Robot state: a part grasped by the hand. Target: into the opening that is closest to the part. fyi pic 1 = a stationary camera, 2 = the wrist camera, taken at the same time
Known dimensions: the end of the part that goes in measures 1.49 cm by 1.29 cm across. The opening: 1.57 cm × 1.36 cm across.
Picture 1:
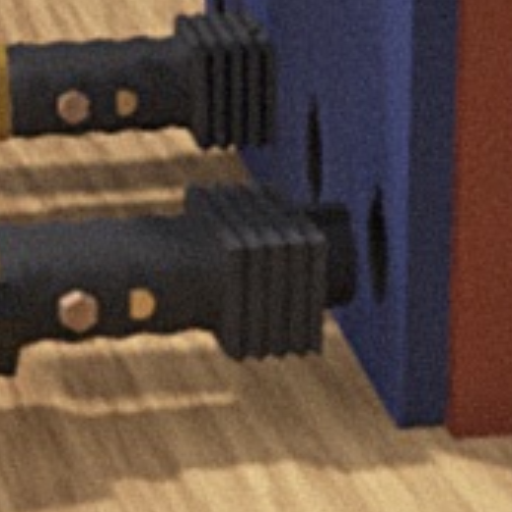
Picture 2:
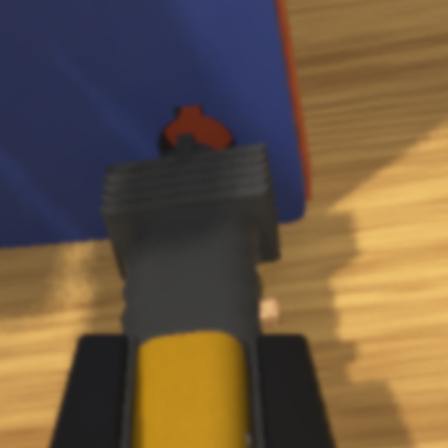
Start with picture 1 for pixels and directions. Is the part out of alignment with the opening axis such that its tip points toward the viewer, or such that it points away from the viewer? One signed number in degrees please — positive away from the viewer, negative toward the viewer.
5.0

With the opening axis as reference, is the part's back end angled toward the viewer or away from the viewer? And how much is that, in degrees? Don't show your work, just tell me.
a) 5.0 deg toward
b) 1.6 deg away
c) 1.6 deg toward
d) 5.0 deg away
a

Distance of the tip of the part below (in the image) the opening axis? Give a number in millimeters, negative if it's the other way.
1.3

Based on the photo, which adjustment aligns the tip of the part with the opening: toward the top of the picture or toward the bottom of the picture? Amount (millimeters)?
up, 1.3 mm

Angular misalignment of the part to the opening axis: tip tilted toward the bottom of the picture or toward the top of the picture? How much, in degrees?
up, 0.5 deg

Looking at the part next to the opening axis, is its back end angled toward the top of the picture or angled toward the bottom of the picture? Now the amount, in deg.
down, 0.5 deg

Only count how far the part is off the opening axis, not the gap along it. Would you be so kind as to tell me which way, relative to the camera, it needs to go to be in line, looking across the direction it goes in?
Toward the camera

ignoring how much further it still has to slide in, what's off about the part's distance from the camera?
it's too far
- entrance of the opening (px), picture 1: (377, 250)
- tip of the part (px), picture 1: (345, 261)
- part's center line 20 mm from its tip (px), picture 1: (207, 271)
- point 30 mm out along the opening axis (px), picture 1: (166, 263)
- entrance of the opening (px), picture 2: (196, 146)
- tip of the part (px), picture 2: (192, 168)
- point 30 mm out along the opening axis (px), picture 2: (183, 255)
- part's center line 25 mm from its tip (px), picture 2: (192, 256)
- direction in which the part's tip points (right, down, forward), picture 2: [0.00, -0.63, 0.78]
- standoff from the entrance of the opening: 4.4 mm
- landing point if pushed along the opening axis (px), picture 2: (194, 153)
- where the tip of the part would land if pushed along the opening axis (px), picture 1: (376, 259)
